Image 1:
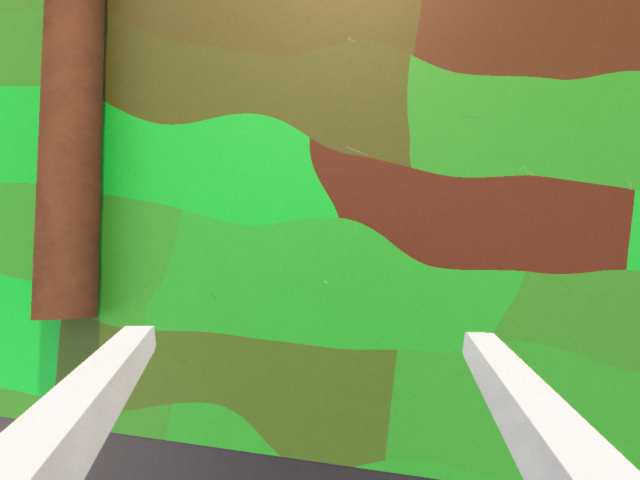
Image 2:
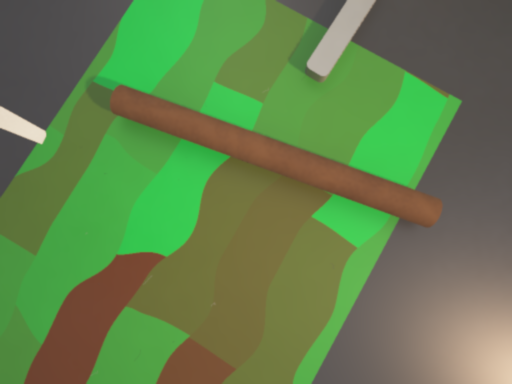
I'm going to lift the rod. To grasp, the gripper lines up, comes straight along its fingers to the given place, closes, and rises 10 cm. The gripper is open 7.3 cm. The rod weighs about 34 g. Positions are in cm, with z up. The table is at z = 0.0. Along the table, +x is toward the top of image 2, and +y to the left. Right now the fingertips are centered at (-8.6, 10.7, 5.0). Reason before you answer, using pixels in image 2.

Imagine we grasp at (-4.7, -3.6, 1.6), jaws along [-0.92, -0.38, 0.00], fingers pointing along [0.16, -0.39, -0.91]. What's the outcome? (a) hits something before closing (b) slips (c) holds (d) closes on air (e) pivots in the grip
Open fingertips: (274, 94) and (323, 206)
Their height above the table: 1.6 cm
Way in: clear.
The fingers overlap it by 0.5 cm from their tips.
They meet a corner or a slope.
That's too steep for friction to hold.
Answer: b
